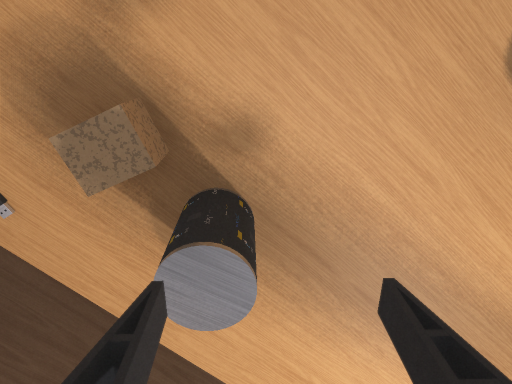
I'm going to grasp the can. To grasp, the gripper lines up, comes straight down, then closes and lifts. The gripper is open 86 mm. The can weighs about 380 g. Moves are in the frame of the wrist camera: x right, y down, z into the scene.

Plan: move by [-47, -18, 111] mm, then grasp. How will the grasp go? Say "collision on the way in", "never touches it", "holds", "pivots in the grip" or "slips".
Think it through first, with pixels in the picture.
Open fingertips: [142, 225] and [260, 224]
Their height above the table: 88 mm
Way in: clear.
The fingers overlap it by 22 mm from their tips.
They meet a corner or a slope.
That's too steep for friction to hold.
Answer: slips
